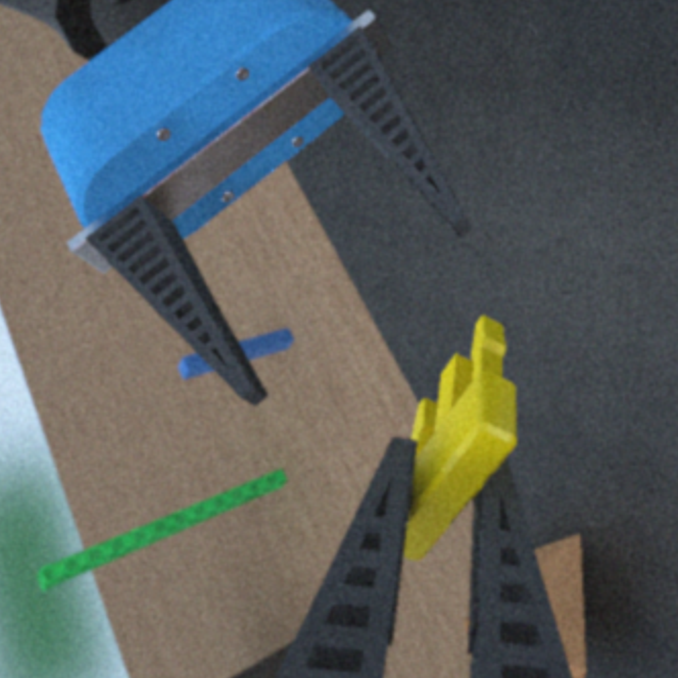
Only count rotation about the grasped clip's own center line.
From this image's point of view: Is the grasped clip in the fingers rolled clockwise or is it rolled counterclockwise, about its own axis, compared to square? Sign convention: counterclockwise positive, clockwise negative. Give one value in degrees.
-23
